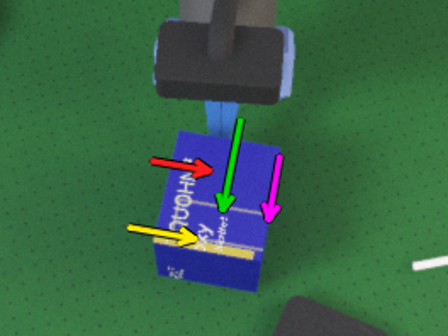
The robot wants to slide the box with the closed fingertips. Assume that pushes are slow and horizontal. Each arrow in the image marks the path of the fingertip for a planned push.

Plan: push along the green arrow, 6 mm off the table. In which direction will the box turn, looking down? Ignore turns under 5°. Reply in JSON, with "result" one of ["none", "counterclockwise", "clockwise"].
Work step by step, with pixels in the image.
The push goes from [240, 120] to [222, 209].
In the image, it goes mostly down.
The center of mass is at [218, 212]. Projected to the push's height, it's at [218, 226].
The push's line passes through the center of mass.
Pushing down, through the center of mass, slides it with almost no turn.
Answer: {"result": "none"}
